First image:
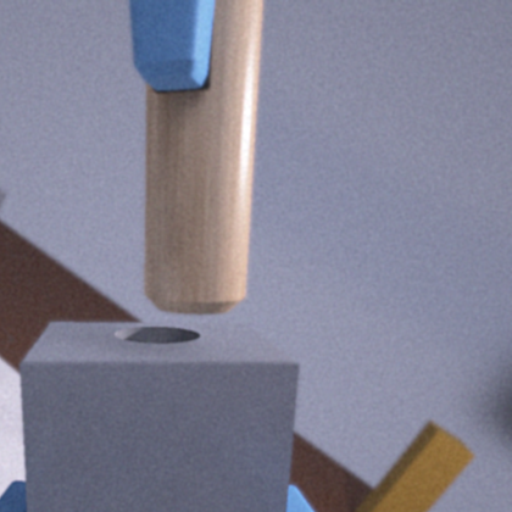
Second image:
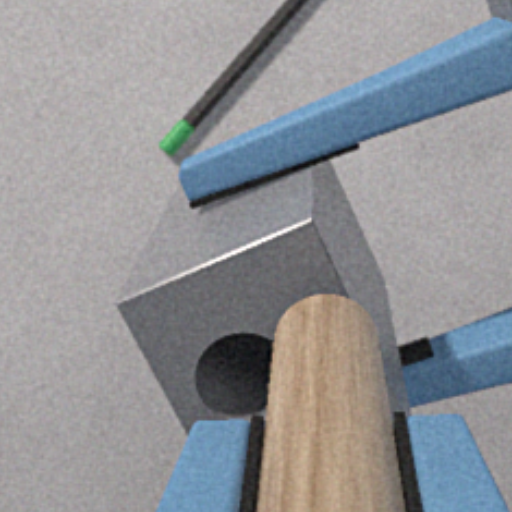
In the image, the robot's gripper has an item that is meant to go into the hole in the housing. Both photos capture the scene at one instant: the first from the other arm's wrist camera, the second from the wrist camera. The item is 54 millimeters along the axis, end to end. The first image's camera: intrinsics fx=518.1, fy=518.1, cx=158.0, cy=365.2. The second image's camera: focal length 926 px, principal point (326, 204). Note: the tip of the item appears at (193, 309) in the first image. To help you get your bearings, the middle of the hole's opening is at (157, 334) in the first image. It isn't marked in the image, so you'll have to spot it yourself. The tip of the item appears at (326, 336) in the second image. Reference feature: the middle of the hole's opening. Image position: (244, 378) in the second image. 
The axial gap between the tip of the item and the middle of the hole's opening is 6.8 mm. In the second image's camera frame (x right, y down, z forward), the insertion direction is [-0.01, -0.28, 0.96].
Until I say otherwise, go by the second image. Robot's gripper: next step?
Move the item 11 mm left and 11 mm away from the camera. Then push it straight in.
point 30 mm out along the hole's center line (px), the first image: (160, 151)
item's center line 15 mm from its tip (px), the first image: (197, 200)
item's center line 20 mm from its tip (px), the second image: (328, 406)
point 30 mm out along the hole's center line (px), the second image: (226, 494)
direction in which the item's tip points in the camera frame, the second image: [-0.01, -0.28, 0.96]
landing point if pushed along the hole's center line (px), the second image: (325, 317)
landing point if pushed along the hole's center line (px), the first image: (192, 354)
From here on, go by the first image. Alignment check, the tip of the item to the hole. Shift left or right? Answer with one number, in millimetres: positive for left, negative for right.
6
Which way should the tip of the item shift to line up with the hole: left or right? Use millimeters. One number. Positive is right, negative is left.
-6
